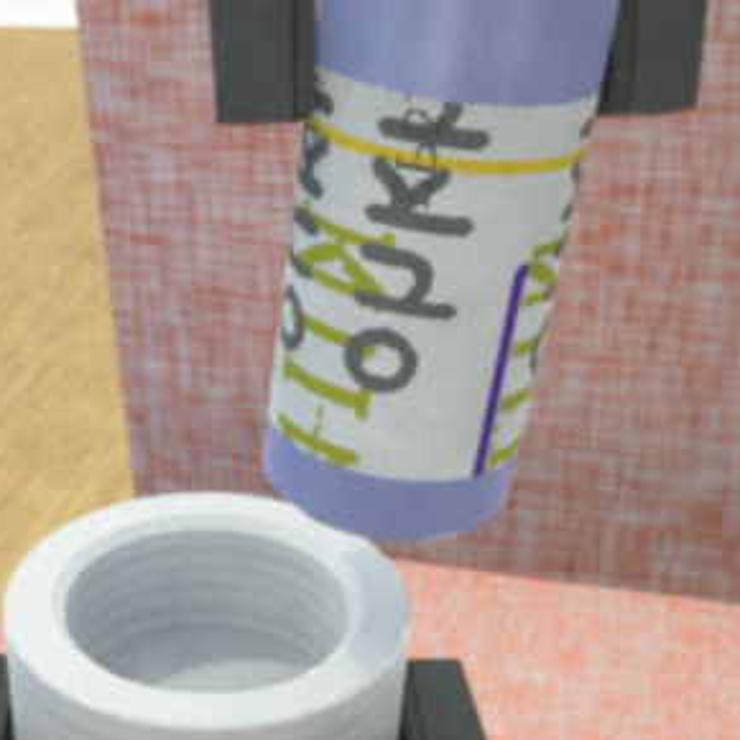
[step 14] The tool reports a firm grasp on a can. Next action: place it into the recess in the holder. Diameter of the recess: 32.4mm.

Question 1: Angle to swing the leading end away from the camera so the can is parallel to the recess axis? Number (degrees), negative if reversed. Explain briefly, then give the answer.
If it were straight, the can would be seen about 59° from end-on
It's seen about 62° from end-on
Its back end leans 62 - 59 = 3° farther from the camera, so its leading end points closer to the camera
Answer: 3
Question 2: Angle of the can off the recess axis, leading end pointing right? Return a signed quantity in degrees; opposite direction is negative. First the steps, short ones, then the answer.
Leading end at (382,489)
30 mm back along its center line: (429,217)
If it were straight, that would be at (407,220)
The difference has a component of 22.5 px right
At about 10.44 px/mm, that's 22.5 / 10.44 = 2.2 mm
Its back end leans asin(2.2 / 30) = 4° that way, so its leading end points left
Answer: -4
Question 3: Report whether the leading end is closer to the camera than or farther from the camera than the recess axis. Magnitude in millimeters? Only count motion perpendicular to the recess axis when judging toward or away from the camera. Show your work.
Leading end at (382,489), recess at (207,596)
Gap along the axis ≈ 12.5 mm
Pushed straight in, it lands at (373,584)
Its miss has a component of 19.8 px farther from the camera
Scale that way ≈ 5.05 px/mm
Offset = 19.8 / 5.05 = 3.9 mm
Answer: farther, 3.9 mm
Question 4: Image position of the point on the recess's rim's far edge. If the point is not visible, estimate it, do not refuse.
(217,519)
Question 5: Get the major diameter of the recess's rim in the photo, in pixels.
289 px
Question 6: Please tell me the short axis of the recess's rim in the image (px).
165 px
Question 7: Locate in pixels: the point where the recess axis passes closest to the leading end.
(208,500)
